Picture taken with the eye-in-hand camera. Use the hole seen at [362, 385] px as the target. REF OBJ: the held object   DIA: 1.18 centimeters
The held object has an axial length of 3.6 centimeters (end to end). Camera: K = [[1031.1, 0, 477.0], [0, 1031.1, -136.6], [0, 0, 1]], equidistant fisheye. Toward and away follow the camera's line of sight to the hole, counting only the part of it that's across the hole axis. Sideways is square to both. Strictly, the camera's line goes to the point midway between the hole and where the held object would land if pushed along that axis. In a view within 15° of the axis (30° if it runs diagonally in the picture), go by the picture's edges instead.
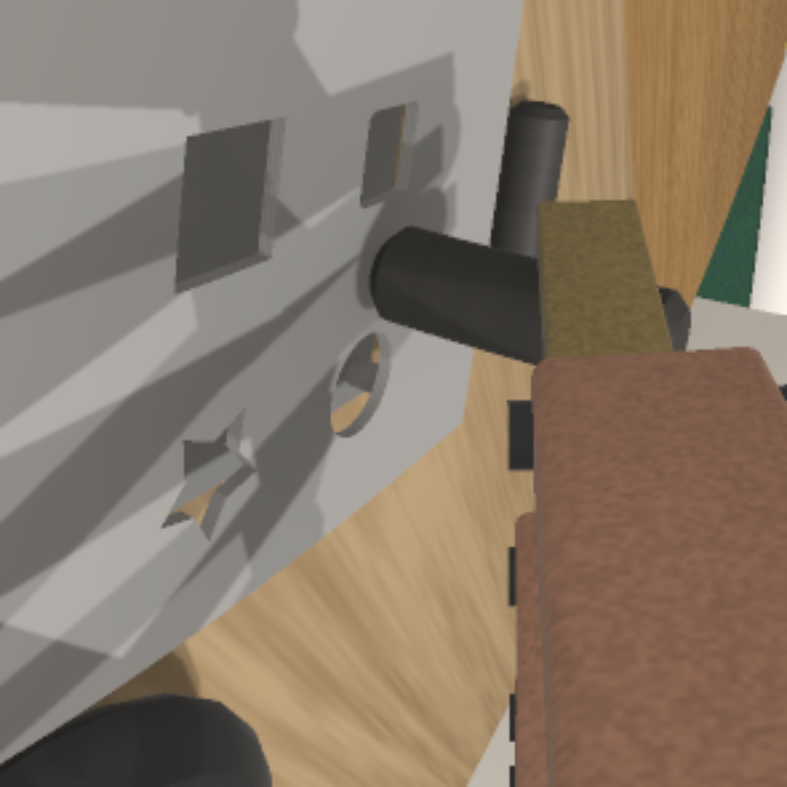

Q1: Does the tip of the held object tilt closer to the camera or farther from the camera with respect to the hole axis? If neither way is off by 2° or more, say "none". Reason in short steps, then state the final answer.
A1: Tip at [387, 269]
30 mm back along its center line: [629, 334]
If it were straight, that would be at [630, 337]
The difference has a component of 1.4 px closer to the camera
At about 1.92 px/mm, that's 1.4 / 1.92 = 0.7 mm
Its rear end leans asin(0.7 / 30) = 1° that way, so its tip points farther from the camera
Final answer: none
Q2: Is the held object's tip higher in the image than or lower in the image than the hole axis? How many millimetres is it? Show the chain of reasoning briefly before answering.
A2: Tip at [387, 269], hole at [362, 385]
Gap along the axis ≈ 1.5 mm
Pushed straight in, it lands at [377, 266]
Its miss has a component of 117.5 px up in the image
Scale that way ≈ 8.03 px/mm
Offset = 117.5 / 8.03 = 14.6 mm
Final answer: Higher, 14.6 mm
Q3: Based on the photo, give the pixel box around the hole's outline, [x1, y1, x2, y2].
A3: [330, 332, 391, 438]
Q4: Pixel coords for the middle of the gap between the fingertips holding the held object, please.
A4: [584, 295]
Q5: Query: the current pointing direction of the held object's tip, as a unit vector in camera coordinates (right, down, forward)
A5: [-0.90, -0.09, 0.44]
